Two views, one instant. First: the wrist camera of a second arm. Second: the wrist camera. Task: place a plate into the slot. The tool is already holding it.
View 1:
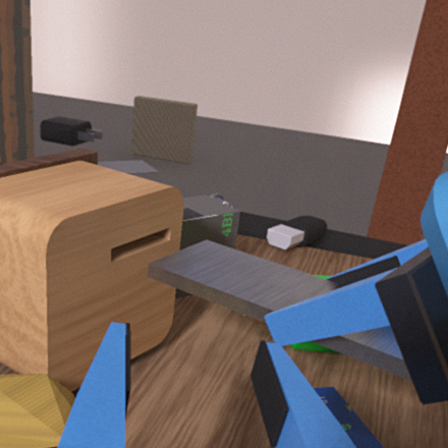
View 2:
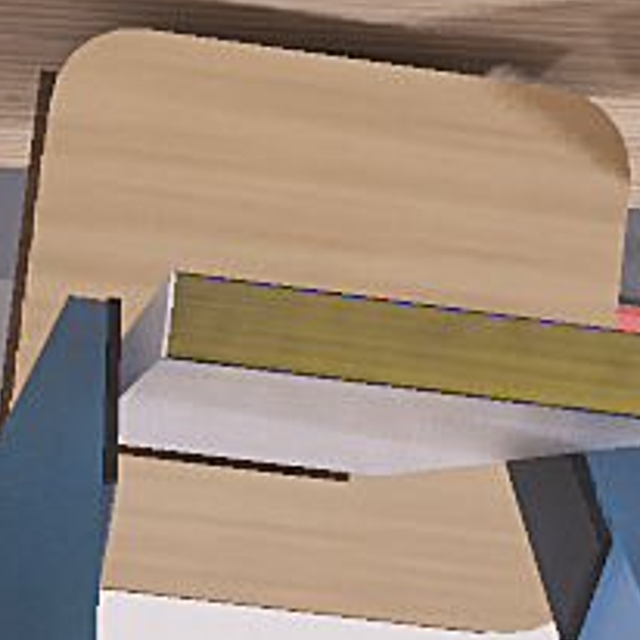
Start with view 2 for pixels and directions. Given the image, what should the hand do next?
It's lined up and straight, so slide it straight in.
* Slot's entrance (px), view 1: (142, 244)
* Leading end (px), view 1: (177, 257)
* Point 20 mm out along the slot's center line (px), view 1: (190, 261)
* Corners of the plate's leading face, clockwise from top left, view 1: (148, 263), (205, 239), (204, 252), (147, 276)
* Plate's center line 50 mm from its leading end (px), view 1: (319, 308)
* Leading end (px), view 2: (230, 435)
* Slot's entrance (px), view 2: (211, 443)
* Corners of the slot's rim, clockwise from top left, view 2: (73, 403), (353, 438), (348, 482), (68, 448)
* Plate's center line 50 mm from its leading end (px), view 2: (324, 401)
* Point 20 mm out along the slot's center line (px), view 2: (237, 434)
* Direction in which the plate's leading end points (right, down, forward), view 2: [-0.09, 0.06, 0.99]
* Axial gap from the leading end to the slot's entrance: 15.0 mm
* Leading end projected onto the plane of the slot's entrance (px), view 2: (211, 441)
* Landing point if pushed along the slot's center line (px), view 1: (142, 244)
